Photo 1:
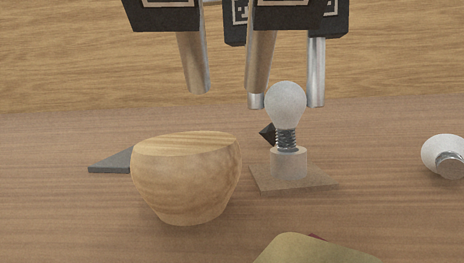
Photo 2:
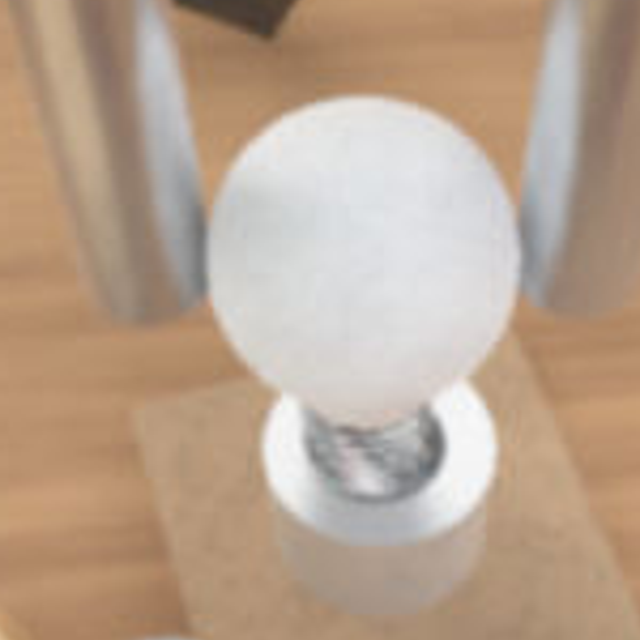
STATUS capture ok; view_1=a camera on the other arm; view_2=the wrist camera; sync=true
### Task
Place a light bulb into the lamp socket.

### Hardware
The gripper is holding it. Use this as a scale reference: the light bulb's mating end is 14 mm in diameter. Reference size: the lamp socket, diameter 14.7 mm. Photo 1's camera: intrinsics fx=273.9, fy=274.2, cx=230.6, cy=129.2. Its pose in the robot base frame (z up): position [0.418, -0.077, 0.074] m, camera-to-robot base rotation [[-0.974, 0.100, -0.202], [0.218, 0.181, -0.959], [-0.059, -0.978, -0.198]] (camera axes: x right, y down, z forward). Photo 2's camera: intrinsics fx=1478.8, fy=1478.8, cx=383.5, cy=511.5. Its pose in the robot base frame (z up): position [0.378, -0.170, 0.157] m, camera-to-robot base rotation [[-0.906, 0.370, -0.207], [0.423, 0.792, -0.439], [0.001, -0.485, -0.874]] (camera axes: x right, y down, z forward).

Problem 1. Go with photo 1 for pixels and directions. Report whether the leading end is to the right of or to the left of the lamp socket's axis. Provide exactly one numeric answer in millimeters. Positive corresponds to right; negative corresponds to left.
-1.4
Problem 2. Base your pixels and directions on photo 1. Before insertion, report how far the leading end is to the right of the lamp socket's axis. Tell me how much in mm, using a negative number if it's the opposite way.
-1.4
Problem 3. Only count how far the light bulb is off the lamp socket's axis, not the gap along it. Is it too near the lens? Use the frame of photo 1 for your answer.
Yes
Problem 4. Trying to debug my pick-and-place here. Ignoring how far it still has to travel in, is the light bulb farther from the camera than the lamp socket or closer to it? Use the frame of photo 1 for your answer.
Closer
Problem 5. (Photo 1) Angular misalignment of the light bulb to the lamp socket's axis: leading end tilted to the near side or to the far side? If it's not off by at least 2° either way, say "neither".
neither
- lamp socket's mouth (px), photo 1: (288, 149)
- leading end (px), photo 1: (285, 147)
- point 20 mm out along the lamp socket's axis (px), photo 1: (287, 120)
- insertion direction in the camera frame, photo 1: [0.06, 0.98, 0.20]
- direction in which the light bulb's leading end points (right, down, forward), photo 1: [0.06, 0.98, 0.20]
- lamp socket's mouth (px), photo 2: (379, 444)
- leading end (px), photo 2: (366, 442)
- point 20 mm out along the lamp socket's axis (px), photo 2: (379, 335)
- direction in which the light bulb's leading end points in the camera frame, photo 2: [0.00, 0.49, 0.87]
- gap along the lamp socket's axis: 2.1 mm
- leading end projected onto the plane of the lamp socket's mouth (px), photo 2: (366, 453)
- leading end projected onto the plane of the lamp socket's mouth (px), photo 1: (286, 150)
